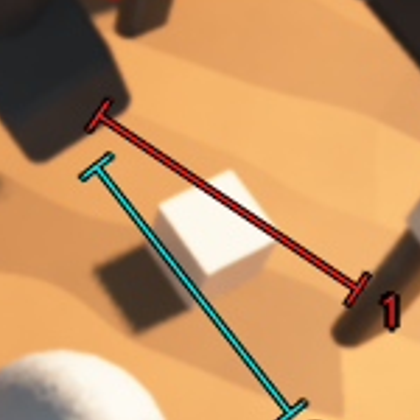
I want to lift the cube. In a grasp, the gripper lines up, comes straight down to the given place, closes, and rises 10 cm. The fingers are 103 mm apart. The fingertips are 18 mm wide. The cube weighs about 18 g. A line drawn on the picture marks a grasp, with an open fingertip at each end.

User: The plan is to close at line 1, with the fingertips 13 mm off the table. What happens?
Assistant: It slips out as the fingers close.
